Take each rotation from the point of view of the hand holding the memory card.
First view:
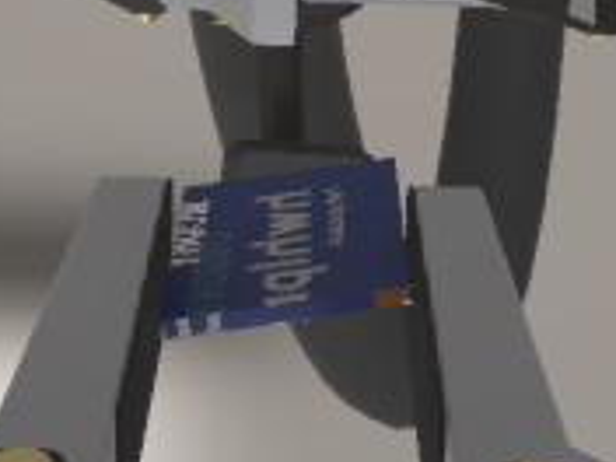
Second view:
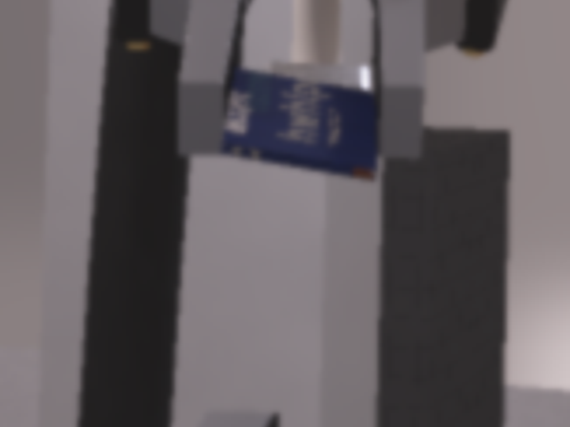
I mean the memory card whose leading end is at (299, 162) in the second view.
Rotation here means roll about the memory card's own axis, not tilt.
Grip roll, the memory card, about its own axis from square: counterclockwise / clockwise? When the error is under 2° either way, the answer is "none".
counterclockwise
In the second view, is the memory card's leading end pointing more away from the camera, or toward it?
toward
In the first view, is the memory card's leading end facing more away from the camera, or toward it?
away
